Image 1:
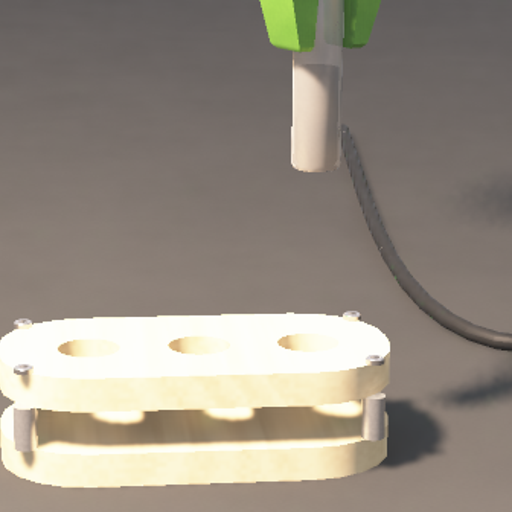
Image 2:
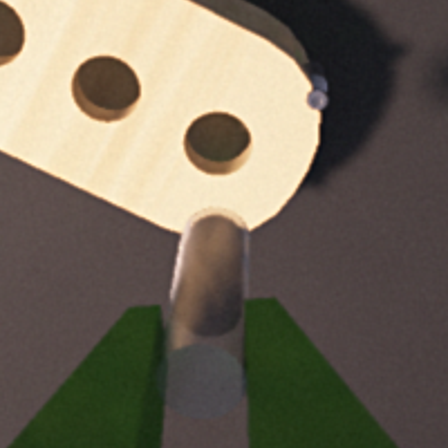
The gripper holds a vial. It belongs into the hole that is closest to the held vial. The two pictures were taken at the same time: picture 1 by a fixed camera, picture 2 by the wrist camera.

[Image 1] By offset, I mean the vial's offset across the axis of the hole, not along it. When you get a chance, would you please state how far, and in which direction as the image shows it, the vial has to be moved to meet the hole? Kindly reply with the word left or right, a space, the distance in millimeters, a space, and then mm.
left 1.2 mm

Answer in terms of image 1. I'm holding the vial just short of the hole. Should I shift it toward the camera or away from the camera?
I should shift it toward the camera.

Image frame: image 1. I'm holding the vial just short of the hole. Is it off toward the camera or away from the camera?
It's off away from the camera.

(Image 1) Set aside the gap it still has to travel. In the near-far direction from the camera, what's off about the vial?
It's too far from the camera.
